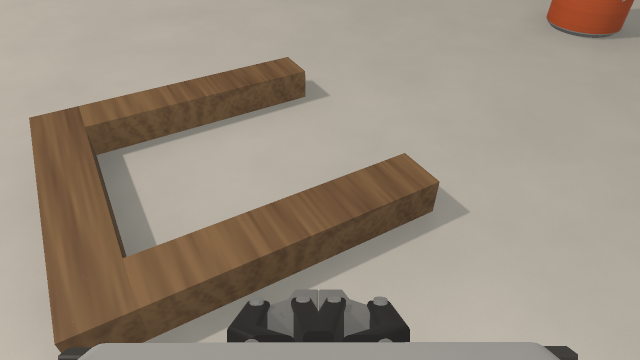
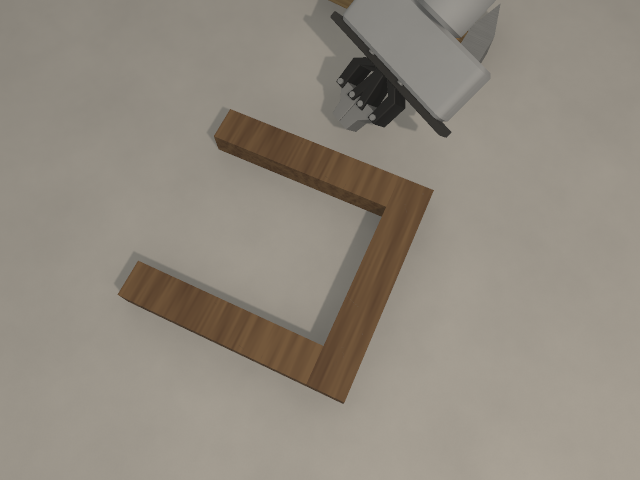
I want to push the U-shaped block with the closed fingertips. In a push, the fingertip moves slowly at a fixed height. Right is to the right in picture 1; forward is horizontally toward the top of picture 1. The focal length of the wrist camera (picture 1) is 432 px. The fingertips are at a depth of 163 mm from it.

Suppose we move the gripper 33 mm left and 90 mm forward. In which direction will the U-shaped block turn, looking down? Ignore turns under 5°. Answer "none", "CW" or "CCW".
CCW

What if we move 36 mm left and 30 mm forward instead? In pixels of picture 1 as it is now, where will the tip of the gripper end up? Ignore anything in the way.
[236, 252]

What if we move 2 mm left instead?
[313, 313]

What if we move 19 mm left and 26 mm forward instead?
[274, 258]

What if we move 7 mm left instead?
[299, 313]

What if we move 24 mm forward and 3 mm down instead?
[318, 267]

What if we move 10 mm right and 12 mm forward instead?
[344, 285]
